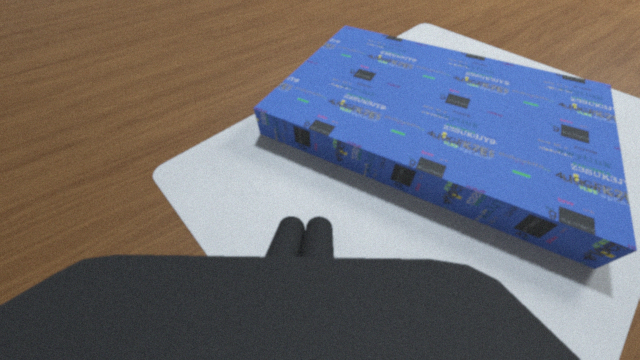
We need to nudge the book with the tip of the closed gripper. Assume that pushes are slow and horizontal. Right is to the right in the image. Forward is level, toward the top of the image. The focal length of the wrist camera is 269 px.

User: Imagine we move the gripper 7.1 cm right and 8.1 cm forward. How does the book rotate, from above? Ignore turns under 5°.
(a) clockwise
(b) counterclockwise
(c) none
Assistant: c
